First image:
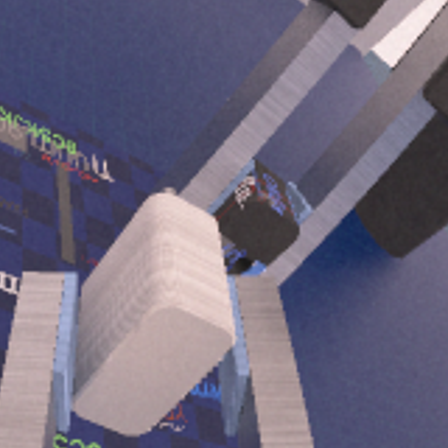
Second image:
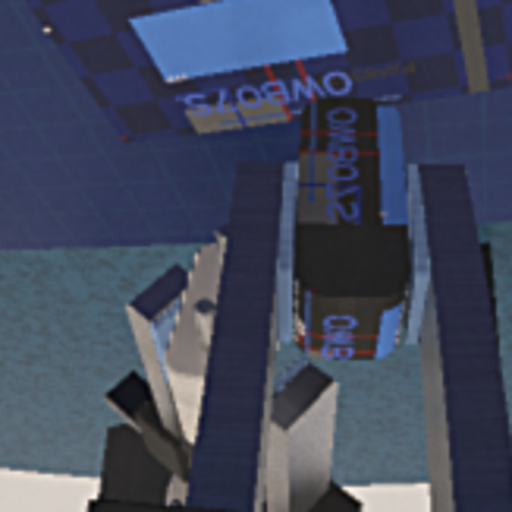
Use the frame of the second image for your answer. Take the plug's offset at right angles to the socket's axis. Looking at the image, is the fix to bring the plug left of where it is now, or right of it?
The fix is to bring it right.
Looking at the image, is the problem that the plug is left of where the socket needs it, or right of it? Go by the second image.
It's left of it.
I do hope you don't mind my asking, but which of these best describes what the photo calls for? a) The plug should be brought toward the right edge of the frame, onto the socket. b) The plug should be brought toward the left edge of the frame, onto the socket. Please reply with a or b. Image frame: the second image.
a
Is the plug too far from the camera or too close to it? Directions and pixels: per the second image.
Too close to the camera, by 3.9 mm.
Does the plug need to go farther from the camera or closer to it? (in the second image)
Farther from the camera, by 3.9 mm.
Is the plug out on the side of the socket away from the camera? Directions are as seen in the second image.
No
